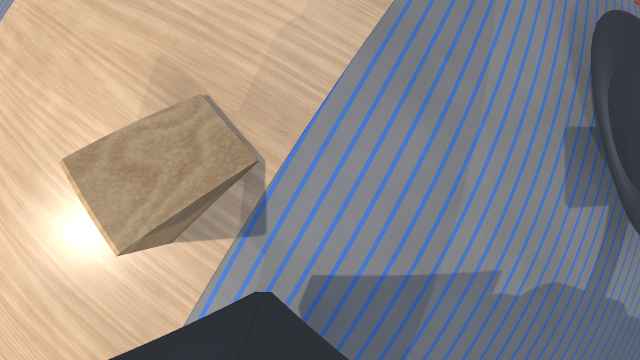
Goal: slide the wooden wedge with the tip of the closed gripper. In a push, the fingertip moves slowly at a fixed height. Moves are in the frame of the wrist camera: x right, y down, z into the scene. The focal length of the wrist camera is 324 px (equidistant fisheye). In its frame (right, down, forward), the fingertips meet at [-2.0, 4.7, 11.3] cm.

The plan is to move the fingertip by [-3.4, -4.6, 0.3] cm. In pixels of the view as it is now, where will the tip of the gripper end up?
[177, 182]

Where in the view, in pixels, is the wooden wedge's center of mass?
[157, 177]

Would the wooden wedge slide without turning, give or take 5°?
No.

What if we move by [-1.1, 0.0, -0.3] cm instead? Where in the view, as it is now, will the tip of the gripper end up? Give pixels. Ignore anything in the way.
[234, 308]

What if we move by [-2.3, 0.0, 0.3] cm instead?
[209, 299]
